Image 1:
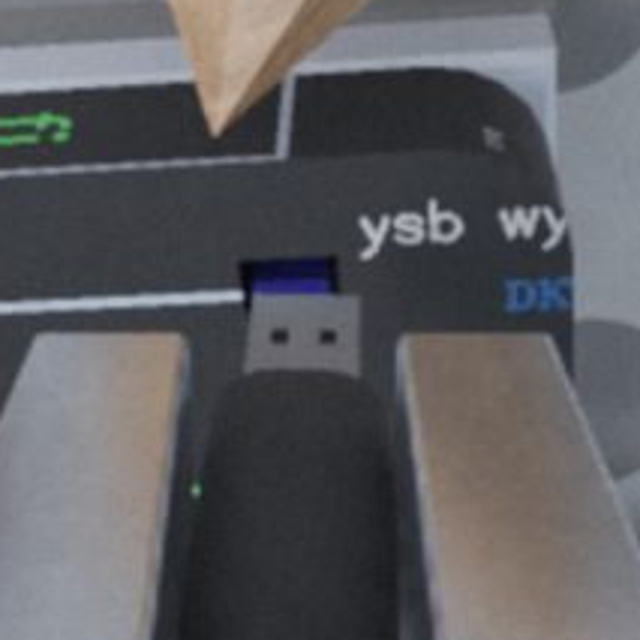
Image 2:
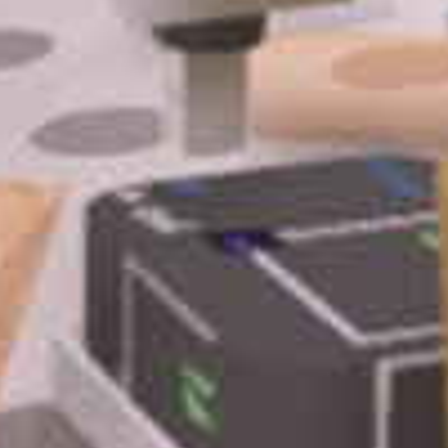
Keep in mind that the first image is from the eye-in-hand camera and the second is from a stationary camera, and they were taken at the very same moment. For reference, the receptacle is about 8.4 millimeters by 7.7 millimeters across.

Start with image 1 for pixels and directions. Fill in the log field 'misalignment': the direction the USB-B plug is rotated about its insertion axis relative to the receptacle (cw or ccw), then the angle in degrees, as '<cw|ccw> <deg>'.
cw 5

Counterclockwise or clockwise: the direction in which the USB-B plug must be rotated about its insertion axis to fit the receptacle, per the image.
counterclockwise

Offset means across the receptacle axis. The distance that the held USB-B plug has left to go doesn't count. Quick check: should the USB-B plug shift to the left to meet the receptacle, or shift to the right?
It should shift to the left.

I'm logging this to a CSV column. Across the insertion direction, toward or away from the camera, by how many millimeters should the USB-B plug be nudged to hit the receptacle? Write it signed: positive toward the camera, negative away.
-4

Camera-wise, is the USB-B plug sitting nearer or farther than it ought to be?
nearer
